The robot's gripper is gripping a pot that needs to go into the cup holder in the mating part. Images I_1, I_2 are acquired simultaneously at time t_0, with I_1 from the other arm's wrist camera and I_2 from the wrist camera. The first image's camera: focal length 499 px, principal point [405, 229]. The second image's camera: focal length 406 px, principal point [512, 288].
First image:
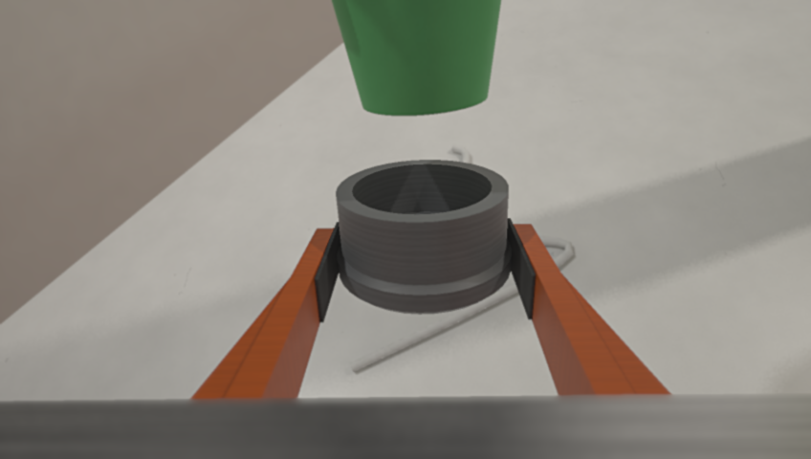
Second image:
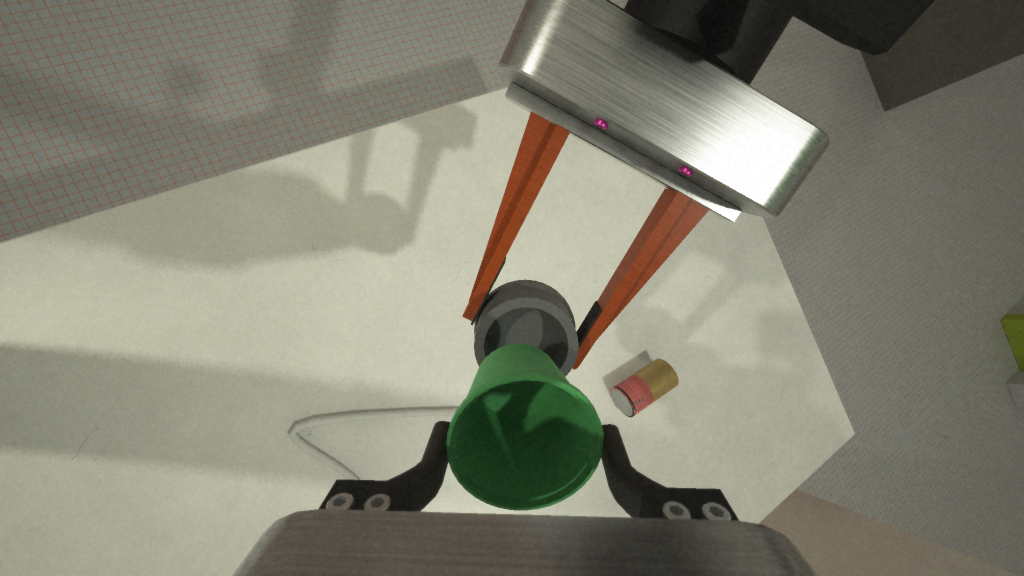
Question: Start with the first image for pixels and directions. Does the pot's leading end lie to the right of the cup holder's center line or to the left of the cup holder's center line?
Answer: Right
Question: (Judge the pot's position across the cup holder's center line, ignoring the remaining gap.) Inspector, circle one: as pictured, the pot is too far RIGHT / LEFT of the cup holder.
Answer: Right
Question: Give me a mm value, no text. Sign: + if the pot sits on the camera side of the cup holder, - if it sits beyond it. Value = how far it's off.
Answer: -6.0
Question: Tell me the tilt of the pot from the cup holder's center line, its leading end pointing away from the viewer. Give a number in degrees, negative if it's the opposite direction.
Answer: 1
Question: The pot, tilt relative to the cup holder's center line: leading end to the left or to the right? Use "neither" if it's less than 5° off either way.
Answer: neither
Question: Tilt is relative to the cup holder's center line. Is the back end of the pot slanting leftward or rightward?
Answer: It slants leftward.
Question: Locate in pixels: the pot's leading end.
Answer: [424, 99]
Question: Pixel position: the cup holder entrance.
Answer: [421, 186]
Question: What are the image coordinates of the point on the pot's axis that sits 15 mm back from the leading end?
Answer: [420, 35]
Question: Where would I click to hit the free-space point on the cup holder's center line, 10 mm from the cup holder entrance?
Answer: [420, 147]
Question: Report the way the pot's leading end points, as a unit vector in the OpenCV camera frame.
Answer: [0.09, 0.89, 0.45]
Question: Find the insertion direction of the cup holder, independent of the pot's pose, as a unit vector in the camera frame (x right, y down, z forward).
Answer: [0.04, 0.90, 0.43]
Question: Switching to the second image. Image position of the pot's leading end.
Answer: [517, 382]
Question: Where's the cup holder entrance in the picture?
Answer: [526, 347]
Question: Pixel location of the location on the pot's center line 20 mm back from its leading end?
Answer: [521, 413]
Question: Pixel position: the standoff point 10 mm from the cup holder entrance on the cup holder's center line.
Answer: [527, 358]
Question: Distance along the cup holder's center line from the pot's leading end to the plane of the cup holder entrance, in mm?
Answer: 20.3 mm
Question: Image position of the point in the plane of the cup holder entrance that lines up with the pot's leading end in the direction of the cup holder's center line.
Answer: [516, 357]
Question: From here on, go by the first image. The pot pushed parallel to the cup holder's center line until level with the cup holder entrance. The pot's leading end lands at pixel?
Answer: [426, 177]
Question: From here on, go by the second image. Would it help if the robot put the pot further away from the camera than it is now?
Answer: No
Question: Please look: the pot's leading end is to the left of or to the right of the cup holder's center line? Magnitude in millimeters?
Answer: Left, 4.2 mm
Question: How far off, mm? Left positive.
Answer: 4.2 mm
